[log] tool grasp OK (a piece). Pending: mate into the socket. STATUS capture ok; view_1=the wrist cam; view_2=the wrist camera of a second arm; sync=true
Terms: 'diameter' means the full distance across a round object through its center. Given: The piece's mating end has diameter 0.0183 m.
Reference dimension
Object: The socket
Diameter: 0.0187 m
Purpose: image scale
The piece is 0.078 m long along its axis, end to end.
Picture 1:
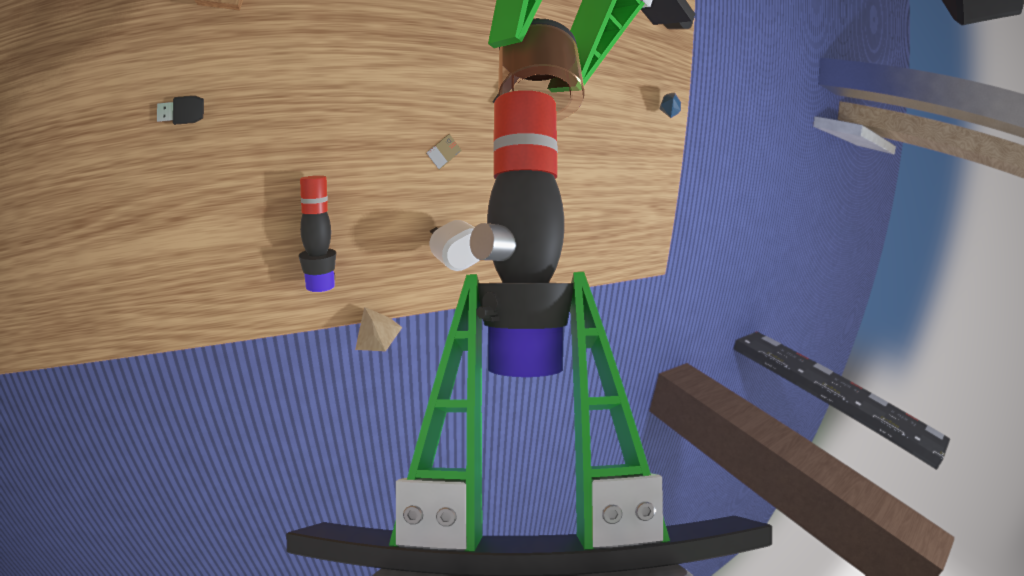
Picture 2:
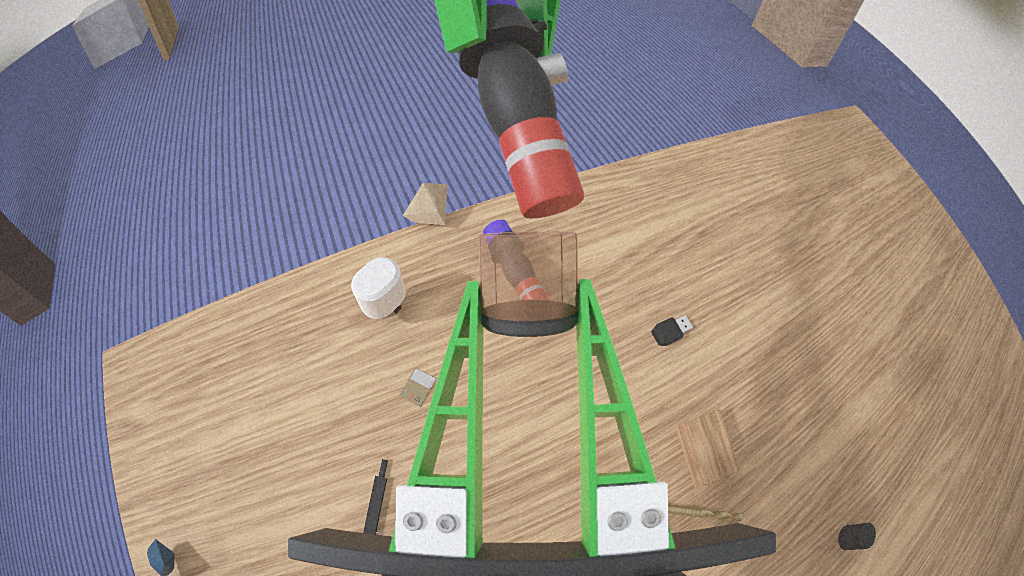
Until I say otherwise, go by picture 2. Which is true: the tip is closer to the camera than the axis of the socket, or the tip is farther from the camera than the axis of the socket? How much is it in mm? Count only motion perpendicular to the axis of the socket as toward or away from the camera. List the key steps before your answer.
Picture 2: tip at [553, 206], socket at [527, 233]
Picture 1: tip at [524, 102], socket at [541, 96]
Let g be the gap along the axis, d the offset away from picture 2's camera, and s the offset to the right in picture 2
s ≈ 7.3 mm
In picture 2 it looks 7.2 mm out along the axis: 1.0 g + 0.04 d = 7.2
In picture 1 it looks -5.0 mm across the axis (right is positive): -0.8 d - 0.6 s = -5.0
Solving: g = 7.2 mm, d = 0.8 mm
=> 0.8 mm farther
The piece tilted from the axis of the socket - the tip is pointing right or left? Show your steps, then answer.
Tip at [553, 206]
50 mm back along its center line: [504, 62]
If it were straight, that would be at [547, 35]
The difference has a component of 44.9 px left
At about 3.37 px/mm, that's 44.9 / 3.37 = 13.3 mm
Its back end leans asin(13.3 / 50) = 15° that way, so its tip points right
=> Right
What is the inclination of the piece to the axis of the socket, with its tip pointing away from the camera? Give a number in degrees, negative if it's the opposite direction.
-15
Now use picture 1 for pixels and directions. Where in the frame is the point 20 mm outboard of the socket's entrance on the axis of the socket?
[545, 145]
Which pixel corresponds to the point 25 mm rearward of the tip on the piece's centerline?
[525, 183]
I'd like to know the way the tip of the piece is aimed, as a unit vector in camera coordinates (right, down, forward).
[0.00, -1.00, -0.01]
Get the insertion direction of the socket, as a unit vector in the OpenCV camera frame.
[-0.01, -0.93, 0.36]
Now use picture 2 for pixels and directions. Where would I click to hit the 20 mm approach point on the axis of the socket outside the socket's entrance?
[526, 160]
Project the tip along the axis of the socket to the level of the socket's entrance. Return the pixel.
[554, 232]
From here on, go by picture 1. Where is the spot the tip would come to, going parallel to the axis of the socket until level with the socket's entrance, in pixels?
[524, 85]
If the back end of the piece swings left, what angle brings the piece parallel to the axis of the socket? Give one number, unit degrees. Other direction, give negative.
-2
